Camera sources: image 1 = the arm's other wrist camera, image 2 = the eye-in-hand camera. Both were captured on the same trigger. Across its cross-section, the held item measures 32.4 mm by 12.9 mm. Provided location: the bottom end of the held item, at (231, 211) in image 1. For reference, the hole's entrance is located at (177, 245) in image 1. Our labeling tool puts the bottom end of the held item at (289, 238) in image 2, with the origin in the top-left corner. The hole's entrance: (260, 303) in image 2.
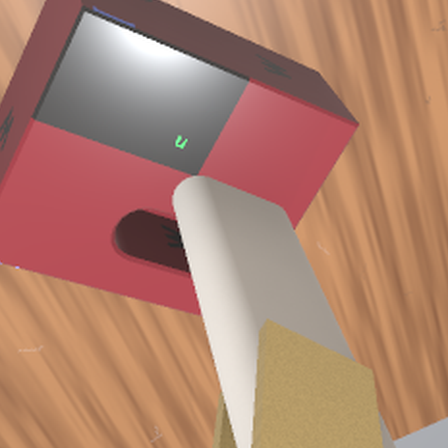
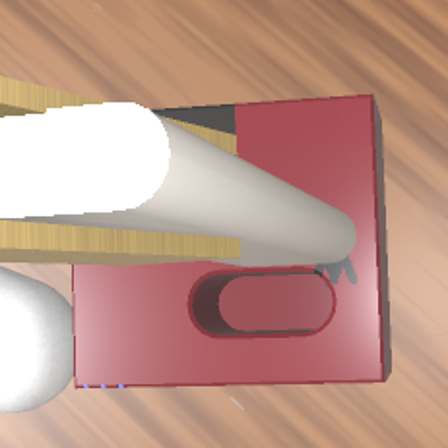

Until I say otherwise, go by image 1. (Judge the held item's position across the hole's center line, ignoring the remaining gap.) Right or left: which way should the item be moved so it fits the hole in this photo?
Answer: left

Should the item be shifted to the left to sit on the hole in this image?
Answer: Yes

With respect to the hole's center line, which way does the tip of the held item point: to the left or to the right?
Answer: right

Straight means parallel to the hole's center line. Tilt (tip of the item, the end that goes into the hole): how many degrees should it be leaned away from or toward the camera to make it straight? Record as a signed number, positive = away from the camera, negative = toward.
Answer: -5°

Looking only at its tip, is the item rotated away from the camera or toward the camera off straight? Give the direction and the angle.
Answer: Away from the camera, 5°

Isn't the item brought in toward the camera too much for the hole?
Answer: Yes
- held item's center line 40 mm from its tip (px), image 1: (263, 296)
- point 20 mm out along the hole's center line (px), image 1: (194, 291)
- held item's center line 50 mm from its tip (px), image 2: (220, 217)
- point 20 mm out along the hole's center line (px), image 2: (243, 303)
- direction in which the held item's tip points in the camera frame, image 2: [0.27, 0.06, 0.96]
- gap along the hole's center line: 2 mm
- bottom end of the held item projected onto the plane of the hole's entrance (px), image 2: (290, 238)
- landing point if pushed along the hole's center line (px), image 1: (229, 207)

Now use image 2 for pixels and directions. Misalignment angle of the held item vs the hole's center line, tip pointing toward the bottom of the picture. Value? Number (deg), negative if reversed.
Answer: 1
